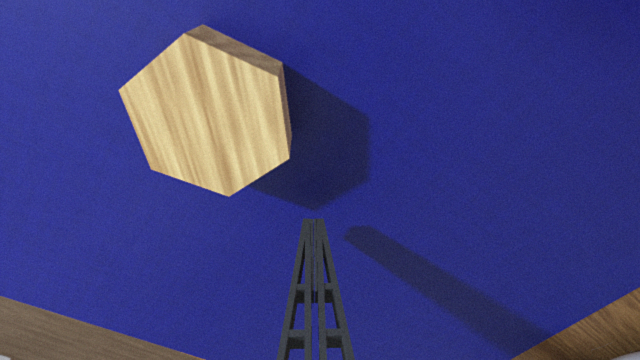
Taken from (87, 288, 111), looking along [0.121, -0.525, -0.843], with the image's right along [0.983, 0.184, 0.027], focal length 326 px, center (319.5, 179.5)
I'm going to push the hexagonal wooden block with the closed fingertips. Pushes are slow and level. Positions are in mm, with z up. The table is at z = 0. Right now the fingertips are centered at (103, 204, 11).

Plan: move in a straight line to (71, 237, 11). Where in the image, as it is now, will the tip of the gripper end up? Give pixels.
(234, 138)

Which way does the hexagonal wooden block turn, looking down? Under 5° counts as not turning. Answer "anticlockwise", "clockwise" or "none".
none

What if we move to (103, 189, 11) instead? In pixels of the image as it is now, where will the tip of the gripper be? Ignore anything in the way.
(307, 252)
